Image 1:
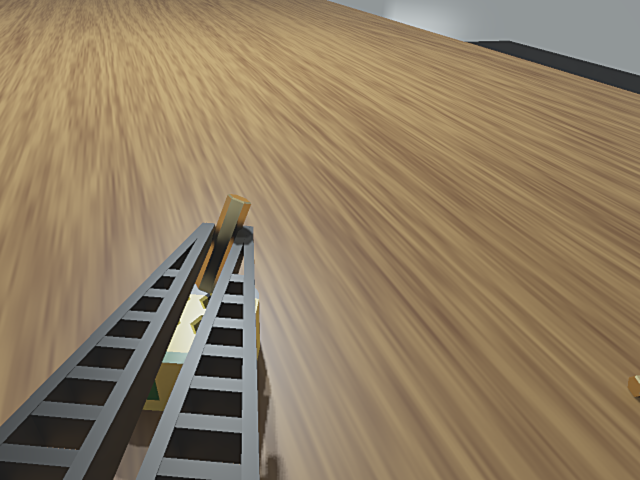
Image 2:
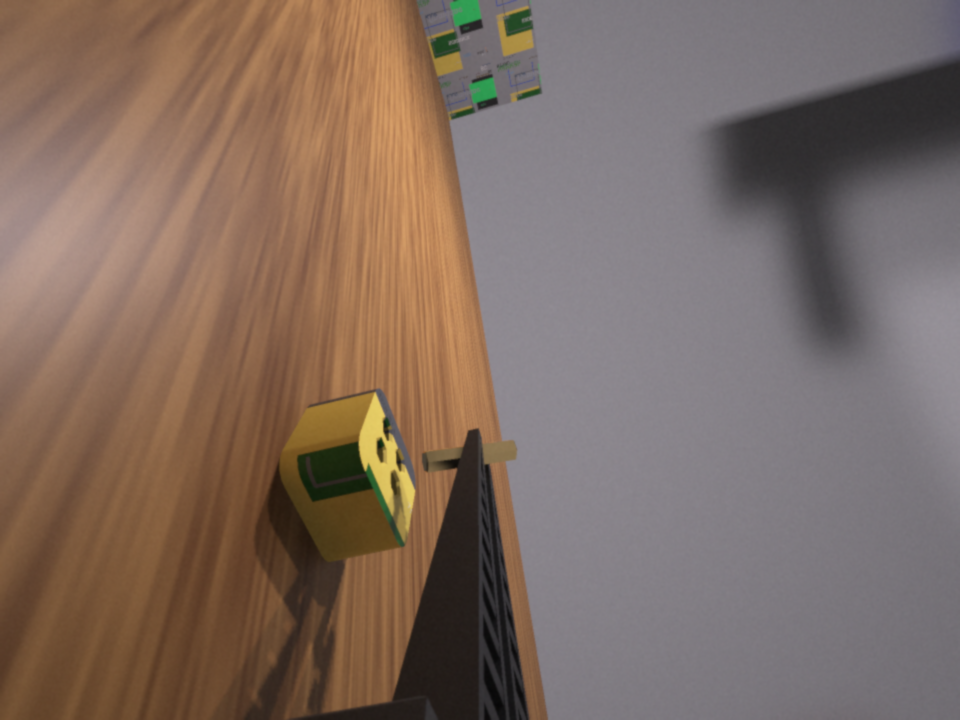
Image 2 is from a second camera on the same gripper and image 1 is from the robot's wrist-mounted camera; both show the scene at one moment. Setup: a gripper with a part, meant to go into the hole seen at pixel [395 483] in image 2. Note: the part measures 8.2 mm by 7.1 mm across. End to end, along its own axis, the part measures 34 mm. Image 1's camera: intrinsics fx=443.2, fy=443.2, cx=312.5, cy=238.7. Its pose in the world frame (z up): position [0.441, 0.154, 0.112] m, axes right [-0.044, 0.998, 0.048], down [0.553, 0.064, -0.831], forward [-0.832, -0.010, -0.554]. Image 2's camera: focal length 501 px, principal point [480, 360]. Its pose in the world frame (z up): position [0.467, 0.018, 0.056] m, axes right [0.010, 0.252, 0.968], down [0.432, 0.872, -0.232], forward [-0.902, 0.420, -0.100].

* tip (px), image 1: [205, 288]
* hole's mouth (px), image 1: [205, 324]
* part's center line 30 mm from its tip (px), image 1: [235, 208]
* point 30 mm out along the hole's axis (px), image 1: [196, 253]
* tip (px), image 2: [424, 462]
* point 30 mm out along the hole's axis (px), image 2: [482, 465]
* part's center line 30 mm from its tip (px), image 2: [503, 451]
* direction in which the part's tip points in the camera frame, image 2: [-0.94, 0.07, -0.35]
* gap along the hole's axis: 1.0 cm
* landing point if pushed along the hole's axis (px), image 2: [397, 467]
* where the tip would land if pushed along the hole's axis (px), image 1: [208, 309]

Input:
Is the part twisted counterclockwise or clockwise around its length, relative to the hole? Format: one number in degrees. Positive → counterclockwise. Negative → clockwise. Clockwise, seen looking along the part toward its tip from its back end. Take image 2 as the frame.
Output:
-1

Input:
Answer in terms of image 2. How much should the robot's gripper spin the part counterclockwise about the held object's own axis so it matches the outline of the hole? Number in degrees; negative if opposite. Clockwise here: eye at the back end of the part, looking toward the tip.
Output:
1

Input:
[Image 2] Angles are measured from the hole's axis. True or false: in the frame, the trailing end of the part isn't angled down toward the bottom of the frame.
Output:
False

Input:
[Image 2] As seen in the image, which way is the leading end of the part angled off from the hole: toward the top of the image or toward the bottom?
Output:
top

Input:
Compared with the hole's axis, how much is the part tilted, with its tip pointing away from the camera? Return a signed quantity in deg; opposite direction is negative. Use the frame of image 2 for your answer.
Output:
-27

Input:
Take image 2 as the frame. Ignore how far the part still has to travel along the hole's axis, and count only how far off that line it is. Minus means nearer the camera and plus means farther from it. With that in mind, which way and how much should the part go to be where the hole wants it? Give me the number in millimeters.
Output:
-6 mm

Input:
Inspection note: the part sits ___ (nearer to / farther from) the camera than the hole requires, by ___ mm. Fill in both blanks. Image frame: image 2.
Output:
Farther from, 6 mm

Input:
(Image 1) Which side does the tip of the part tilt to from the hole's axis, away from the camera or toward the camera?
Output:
toward
